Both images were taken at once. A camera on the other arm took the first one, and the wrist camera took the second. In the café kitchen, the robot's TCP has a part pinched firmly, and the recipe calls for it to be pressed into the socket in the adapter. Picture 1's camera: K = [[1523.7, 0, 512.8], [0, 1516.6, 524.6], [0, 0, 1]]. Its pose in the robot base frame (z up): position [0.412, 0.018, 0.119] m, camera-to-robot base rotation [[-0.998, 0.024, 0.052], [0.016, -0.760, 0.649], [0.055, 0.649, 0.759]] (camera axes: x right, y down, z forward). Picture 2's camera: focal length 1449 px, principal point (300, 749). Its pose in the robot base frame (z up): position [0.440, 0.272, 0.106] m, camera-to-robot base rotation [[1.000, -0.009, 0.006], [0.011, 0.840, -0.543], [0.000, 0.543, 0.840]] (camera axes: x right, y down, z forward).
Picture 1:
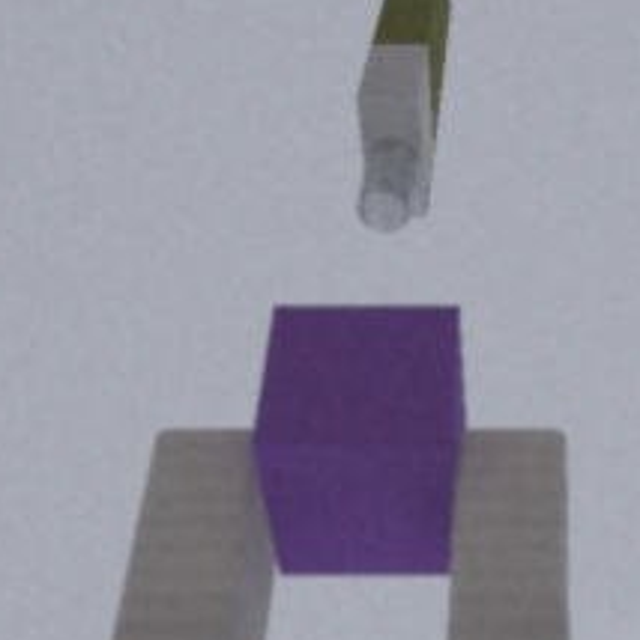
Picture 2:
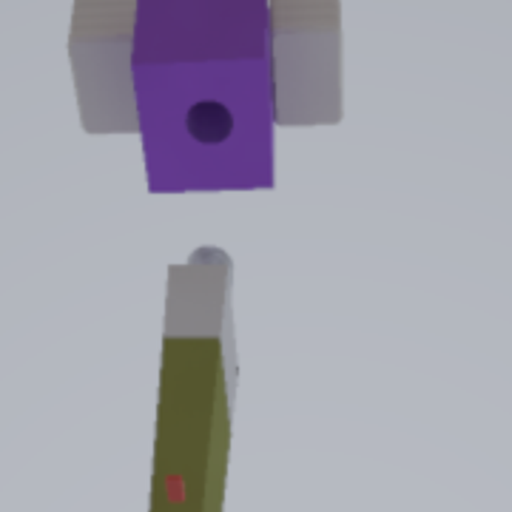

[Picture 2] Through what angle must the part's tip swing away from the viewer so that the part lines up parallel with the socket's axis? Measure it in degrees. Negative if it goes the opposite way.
+3
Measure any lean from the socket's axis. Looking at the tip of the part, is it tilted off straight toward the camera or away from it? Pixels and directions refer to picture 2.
Toward
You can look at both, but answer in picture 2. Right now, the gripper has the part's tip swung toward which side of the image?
Right
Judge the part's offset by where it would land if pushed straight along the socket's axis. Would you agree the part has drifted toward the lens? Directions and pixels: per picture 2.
No
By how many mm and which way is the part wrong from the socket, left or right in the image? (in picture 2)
0.8 mm right
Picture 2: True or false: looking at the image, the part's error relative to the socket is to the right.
True
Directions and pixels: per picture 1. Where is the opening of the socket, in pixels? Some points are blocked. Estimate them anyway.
(368, 367)
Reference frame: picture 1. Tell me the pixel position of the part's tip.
(383, 212)
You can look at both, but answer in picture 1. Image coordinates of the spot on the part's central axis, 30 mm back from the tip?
(413, 47)
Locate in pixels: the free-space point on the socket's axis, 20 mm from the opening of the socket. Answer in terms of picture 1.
(383, 220)
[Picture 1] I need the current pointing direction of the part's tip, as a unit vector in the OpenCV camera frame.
[-0.06, 0.75, -0.65]
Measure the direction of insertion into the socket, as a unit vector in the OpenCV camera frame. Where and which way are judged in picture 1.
[-0.01, 0.78, -0.63]
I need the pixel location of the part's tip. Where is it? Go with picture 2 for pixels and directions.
(210, 264)
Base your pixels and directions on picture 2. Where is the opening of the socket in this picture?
(209, 122)
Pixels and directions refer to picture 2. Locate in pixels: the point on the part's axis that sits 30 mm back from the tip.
(190, 464)
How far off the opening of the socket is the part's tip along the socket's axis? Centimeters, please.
2.38 cm
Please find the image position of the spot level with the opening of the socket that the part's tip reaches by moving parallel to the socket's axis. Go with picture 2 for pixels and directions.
(215, 139)
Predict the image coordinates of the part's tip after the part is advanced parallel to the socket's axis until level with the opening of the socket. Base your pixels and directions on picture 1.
(365, 385)
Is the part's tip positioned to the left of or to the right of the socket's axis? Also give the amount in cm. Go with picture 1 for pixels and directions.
Left, 0.01 cm
